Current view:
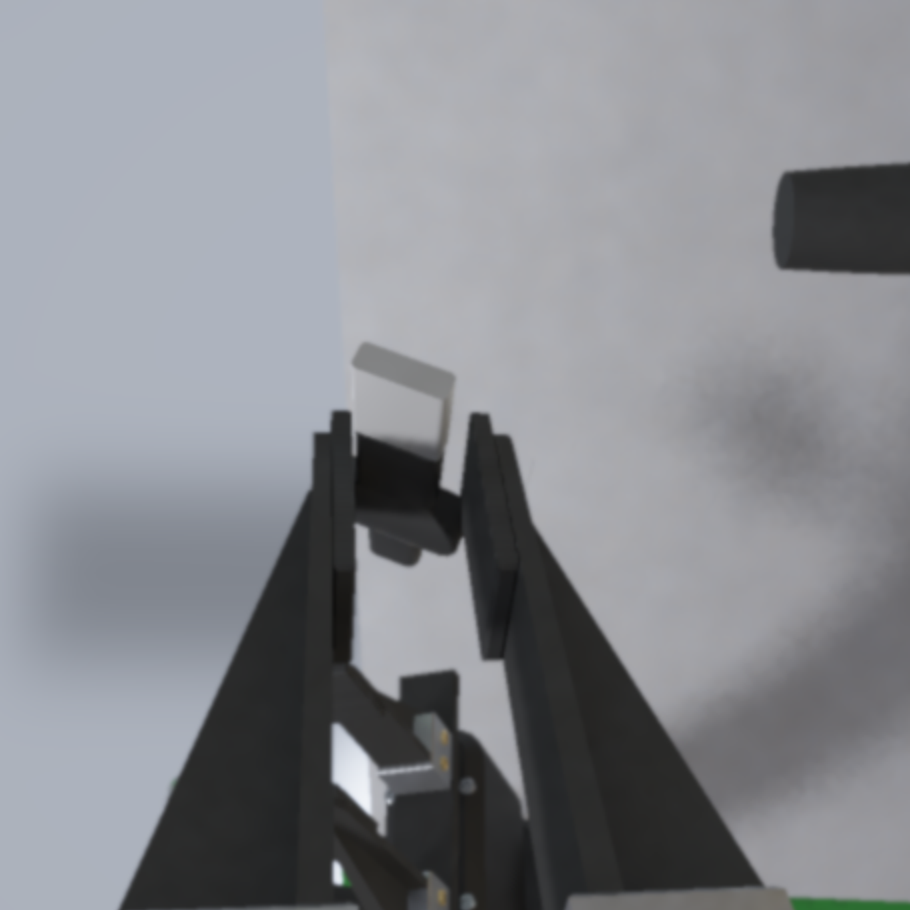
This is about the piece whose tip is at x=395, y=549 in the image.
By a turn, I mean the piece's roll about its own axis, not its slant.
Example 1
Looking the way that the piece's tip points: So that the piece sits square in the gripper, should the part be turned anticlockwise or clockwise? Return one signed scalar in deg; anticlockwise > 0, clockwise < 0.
24.2
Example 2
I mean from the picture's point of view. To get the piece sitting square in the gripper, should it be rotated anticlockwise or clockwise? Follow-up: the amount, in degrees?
24.2° anticlockwise
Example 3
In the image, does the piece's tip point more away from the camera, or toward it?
away
